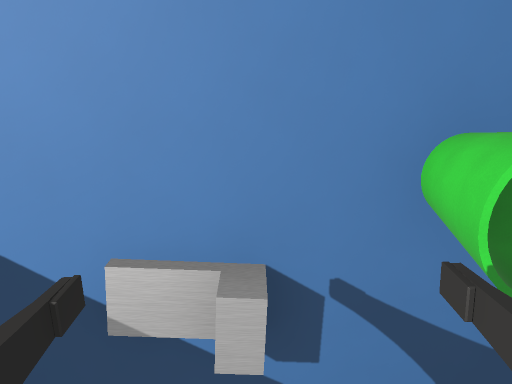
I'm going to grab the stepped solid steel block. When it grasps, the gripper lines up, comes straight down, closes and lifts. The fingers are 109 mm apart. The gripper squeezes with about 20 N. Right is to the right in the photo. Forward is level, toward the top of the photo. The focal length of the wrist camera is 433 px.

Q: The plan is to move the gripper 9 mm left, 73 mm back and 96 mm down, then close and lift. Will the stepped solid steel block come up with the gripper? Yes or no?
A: Yes

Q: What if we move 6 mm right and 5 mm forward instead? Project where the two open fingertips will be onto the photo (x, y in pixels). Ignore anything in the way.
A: (101, 274) and (461, 260)

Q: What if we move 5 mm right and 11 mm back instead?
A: (103, 322) and (452, 310)

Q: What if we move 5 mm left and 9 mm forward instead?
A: (63, 263) and (425, 250)

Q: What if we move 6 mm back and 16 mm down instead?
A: (102, 283) and (417, 272)

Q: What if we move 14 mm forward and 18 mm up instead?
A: (51, 272) and (474, 257)

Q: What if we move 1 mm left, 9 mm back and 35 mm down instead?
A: (116, 268) and (396, 258)
